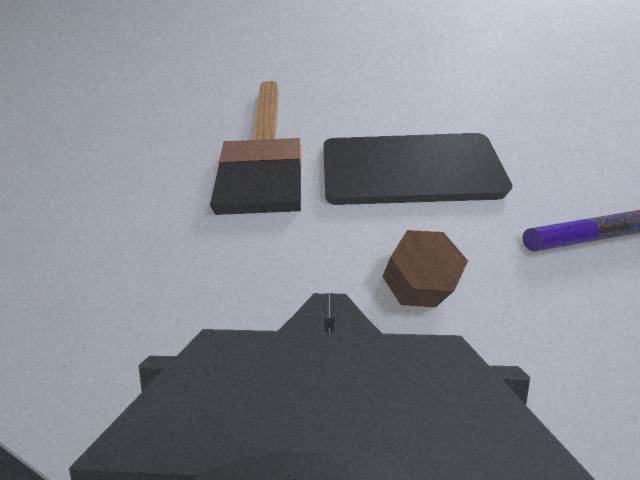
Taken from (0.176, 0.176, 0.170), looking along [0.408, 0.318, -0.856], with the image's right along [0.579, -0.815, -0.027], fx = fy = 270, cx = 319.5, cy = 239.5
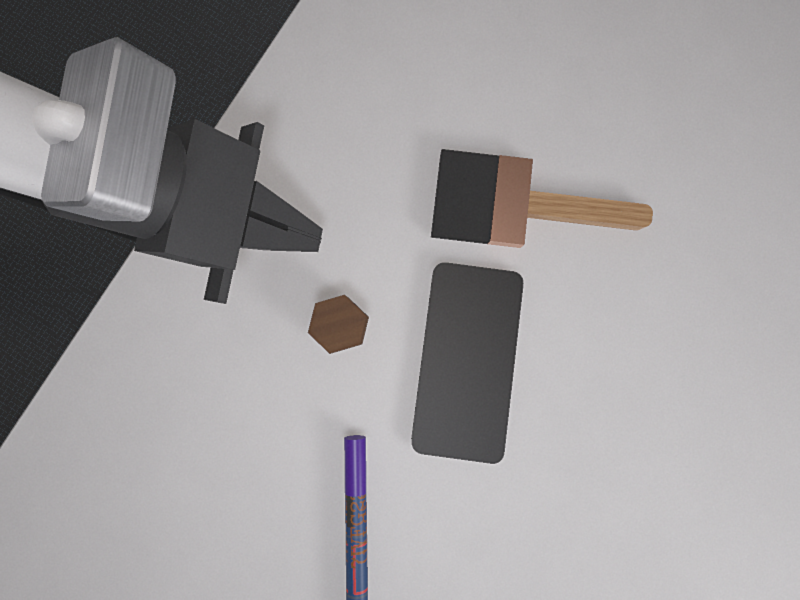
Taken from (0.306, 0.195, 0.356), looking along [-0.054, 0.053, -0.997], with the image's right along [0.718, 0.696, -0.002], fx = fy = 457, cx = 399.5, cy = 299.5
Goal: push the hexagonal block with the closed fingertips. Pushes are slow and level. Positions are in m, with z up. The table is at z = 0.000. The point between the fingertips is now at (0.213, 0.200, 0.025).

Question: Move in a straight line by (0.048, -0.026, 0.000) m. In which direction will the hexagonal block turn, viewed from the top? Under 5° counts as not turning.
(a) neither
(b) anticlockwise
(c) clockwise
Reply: a

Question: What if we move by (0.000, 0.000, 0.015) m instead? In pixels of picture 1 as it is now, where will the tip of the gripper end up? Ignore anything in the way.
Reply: (329, 298)

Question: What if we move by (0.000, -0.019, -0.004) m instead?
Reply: (359, 329)
